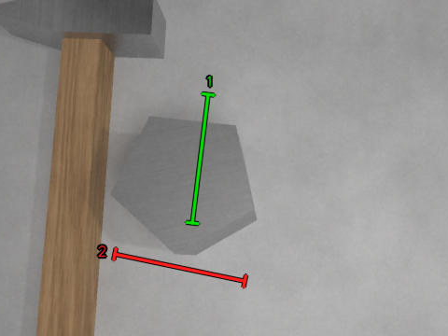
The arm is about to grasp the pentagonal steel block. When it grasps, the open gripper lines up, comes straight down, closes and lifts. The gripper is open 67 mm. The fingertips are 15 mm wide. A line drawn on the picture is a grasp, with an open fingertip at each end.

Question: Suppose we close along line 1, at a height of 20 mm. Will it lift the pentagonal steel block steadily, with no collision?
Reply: No
